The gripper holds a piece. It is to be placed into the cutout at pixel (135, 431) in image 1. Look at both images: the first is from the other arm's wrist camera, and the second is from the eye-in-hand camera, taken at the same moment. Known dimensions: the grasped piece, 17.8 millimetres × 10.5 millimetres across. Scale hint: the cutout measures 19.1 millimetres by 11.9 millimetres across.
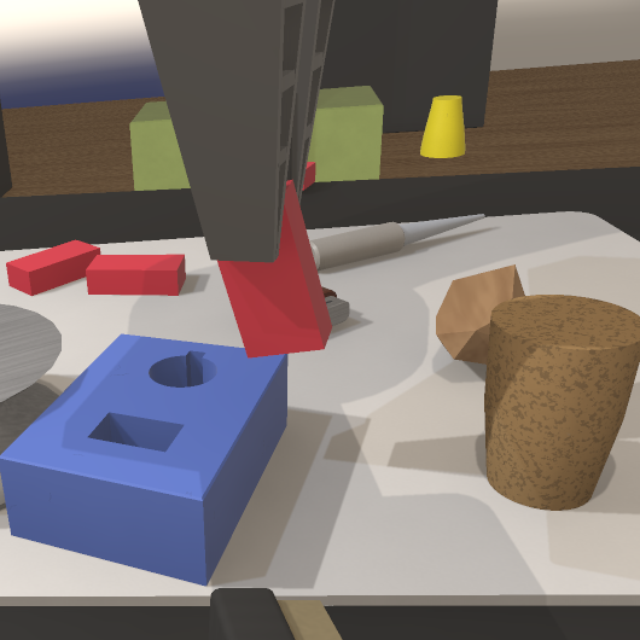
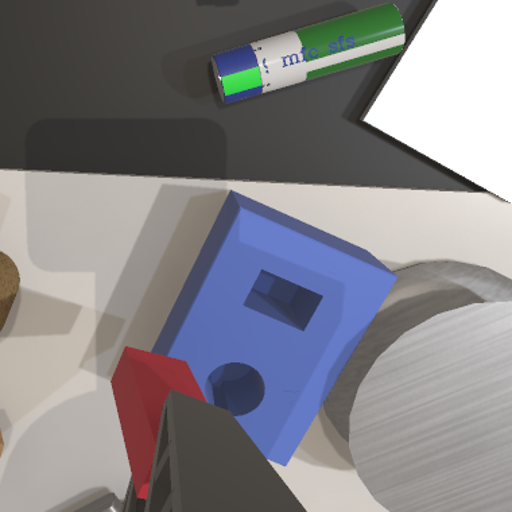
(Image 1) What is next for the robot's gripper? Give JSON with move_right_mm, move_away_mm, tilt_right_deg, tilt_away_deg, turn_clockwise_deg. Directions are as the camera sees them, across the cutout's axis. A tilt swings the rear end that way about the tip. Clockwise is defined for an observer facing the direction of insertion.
{"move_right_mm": -35.7, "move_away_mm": -17.4, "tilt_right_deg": 15, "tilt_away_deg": 0, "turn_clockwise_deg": 2}

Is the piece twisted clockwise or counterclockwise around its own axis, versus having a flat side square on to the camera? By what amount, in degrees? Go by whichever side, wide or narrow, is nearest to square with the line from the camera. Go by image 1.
Clockwise, 19 degrees
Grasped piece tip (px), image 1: (289, 342)
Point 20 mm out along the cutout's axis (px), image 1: (129, 353)
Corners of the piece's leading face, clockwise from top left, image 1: (258, 336), (332, 327), (324, 349), (247, 358)
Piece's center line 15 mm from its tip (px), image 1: (273, 285)
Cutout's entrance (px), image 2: (282, 300)
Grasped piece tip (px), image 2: (149, 371)
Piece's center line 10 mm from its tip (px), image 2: (157, 395)
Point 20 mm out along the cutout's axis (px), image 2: (301, 336)
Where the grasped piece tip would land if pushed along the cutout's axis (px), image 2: (150, 345)
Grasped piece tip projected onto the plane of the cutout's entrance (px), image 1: (289, 390)

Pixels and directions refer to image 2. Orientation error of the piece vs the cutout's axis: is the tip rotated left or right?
Left

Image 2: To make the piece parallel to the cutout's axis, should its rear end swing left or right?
Left

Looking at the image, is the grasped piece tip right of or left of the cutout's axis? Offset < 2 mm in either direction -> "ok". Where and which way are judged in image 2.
Left

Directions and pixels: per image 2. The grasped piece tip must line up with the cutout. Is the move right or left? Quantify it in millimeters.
Right, 39.1 mm
